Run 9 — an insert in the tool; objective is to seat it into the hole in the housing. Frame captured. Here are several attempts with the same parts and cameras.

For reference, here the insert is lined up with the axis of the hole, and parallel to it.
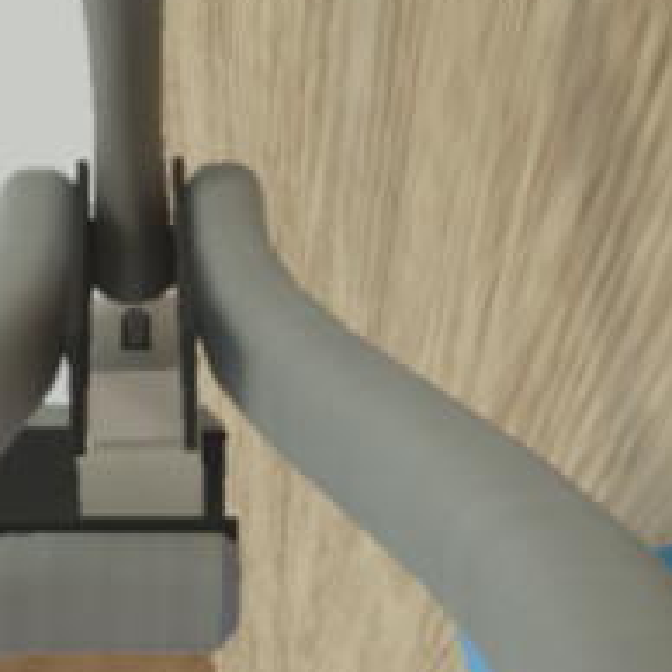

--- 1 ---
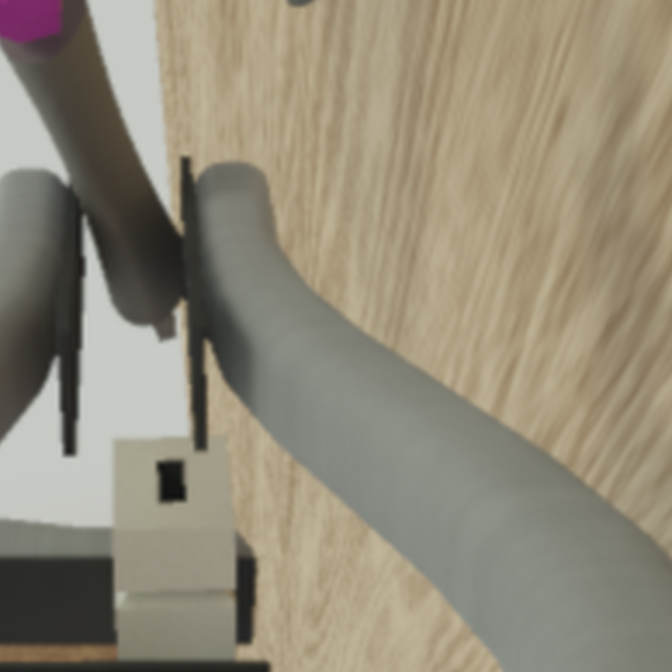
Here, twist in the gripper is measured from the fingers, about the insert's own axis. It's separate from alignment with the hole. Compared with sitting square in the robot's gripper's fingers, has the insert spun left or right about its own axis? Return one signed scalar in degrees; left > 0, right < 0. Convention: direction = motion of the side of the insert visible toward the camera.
-2

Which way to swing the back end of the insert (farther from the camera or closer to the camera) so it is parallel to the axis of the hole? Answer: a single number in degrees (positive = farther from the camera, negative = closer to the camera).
15

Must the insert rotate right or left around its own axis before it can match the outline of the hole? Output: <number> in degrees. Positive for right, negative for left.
0

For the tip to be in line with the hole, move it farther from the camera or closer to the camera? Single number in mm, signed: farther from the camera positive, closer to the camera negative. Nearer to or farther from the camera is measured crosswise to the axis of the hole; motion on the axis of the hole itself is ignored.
-5.6

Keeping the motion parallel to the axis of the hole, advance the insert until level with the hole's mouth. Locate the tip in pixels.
(171, 450)

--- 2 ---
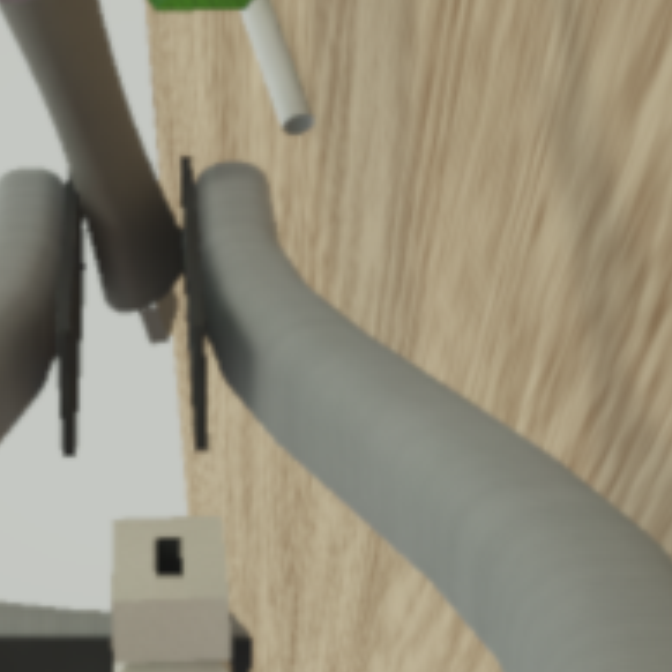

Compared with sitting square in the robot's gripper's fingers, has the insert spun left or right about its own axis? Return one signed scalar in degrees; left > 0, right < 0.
10

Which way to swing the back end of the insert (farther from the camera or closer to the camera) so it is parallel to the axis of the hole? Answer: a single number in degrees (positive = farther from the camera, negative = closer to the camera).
6

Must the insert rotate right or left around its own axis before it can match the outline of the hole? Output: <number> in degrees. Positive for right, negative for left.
11

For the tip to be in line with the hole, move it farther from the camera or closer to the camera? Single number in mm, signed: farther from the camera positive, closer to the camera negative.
1.9

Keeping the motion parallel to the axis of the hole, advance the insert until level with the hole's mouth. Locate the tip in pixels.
(173, 566)

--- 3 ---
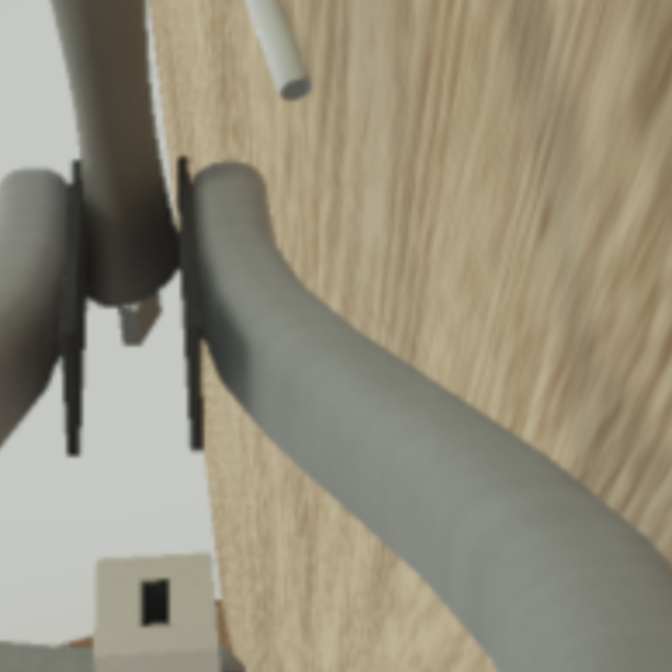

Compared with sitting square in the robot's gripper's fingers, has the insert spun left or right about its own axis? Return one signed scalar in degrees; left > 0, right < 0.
18

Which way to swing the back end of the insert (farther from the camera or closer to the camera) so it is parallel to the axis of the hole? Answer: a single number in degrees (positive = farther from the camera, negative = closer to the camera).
1

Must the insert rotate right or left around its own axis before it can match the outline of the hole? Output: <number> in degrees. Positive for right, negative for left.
18

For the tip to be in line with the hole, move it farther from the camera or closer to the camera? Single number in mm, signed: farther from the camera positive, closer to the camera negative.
-10.5

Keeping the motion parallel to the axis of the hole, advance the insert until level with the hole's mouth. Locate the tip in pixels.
(157, 543)

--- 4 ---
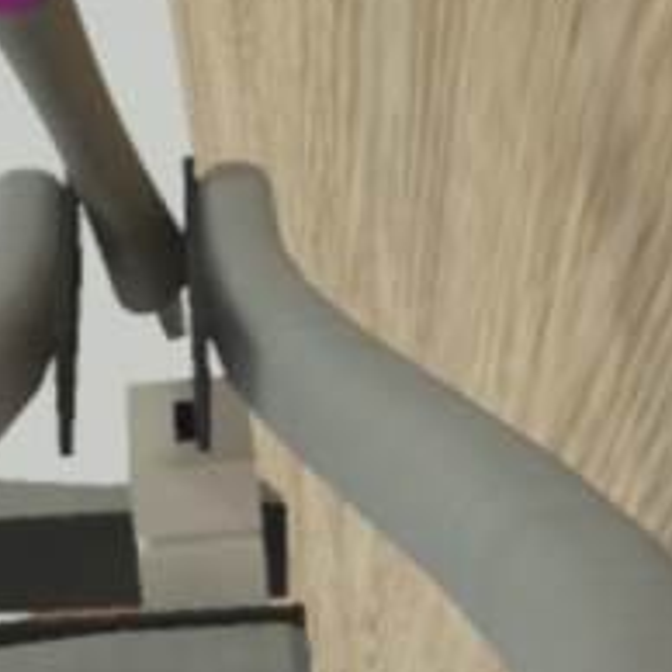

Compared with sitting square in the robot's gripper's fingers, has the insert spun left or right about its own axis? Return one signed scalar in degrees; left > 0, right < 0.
-1

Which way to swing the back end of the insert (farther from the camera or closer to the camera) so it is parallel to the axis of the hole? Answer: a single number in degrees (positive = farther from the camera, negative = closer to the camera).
6

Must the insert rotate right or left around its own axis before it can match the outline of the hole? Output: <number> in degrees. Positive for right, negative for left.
0

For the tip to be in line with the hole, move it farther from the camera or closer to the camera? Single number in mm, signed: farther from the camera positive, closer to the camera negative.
-9.2

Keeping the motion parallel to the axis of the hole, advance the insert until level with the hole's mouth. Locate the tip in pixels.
(181, 374)

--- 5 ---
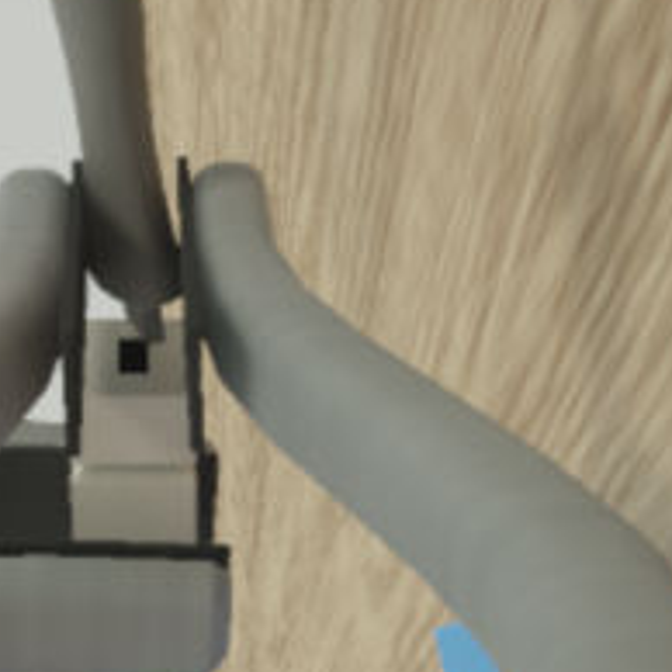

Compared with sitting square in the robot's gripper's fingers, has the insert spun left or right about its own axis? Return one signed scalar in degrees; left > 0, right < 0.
-19

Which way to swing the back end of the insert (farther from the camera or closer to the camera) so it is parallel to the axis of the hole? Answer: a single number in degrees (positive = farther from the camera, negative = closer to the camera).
4

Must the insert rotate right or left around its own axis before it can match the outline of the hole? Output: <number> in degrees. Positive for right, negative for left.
-19

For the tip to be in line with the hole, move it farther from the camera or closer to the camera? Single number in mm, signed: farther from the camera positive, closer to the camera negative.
-2.9

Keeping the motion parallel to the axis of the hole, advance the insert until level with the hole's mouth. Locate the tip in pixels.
(145, 342)

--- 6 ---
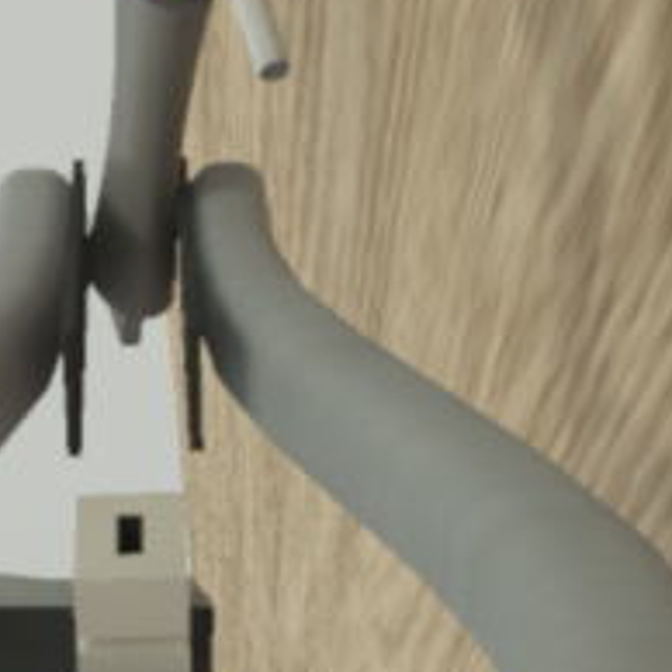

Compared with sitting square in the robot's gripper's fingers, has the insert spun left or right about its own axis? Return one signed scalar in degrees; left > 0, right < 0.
-11

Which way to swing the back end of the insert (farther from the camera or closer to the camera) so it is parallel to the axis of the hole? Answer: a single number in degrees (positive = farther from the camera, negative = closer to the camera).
9

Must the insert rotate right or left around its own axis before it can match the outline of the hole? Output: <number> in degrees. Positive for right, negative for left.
-12

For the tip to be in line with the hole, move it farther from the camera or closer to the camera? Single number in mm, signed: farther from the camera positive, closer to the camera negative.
5.2

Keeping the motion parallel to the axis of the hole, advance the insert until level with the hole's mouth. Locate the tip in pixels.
(133, 561)

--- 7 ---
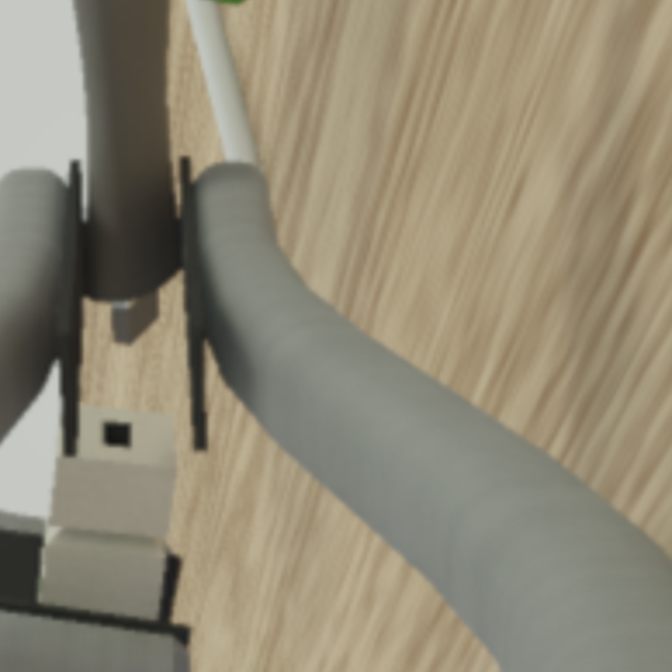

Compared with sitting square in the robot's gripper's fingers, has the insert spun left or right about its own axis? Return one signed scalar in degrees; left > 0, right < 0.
24

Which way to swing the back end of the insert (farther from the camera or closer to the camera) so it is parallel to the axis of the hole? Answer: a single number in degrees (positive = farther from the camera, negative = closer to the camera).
10

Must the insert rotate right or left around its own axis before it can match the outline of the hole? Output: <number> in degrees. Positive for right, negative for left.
24

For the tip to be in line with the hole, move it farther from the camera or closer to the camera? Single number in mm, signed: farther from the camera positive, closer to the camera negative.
4.2

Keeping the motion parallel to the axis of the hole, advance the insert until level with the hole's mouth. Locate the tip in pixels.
(121, 448)
